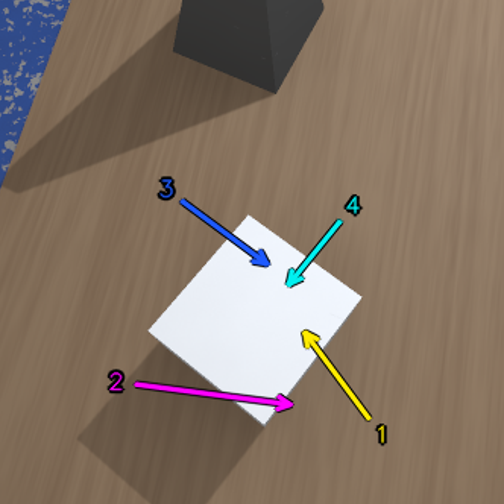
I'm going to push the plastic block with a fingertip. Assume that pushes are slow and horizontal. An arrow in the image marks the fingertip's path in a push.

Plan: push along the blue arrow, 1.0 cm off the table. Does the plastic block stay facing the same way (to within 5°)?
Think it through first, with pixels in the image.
The push goes from [182, 201] to [266, 263].
In the image, it goes mostly right.
The center of mass is at [256, 324].
The push's line passes above the center of mass.
Pushing right, above the center of mass, turns it clockwise.
Answer: No.
